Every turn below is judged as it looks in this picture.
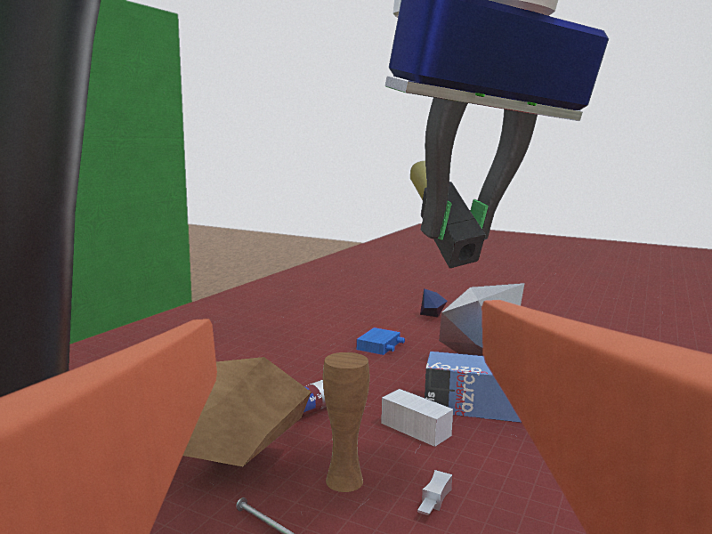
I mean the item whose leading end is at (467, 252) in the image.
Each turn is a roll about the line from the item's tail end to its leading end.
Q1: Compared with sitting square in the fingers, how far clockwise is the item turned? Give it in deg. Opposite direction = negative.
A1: -19
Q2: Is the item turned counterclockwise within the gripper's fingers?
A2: yes
